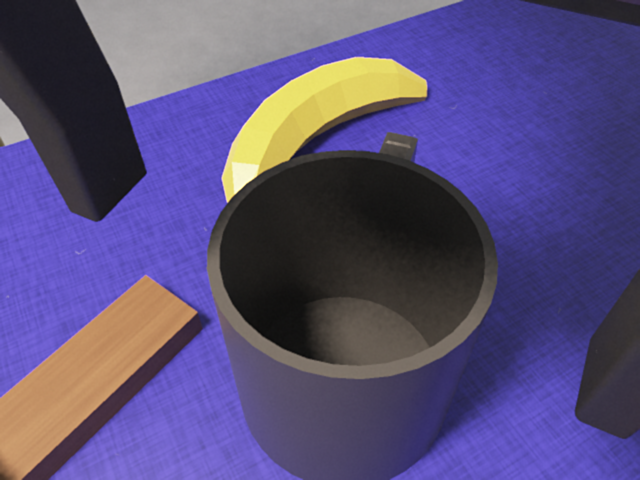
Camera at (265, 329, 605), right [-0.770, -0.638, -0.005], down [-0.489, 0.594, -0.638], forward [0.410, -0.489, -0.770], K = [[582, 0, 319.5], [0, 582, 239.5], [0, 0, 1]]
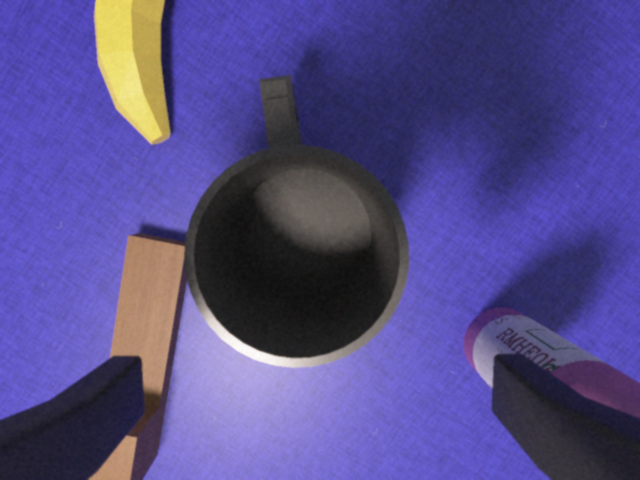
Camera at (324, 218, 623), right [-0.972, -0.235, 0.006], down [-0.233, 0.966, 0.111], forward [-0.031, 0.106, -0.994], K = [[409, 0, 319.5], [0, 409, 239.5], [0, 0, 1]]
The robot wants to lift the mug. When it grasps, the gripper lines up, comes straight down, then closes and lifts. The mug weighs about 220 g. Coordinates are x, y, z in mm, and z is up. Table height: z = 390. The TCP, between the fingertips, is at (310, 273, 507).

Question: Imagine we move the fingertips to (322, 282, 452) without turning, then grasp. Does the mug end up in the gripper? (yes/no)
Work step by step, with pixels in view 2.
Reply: Open fingertips: (165, 338) and (406, 337)
Their height above the table: 62 mm
Way in: clear.
The fingers overlap it by 24 mm from their tips.
They meet a corner or a slope.
That's too steep for friction to hold.
Answer: no
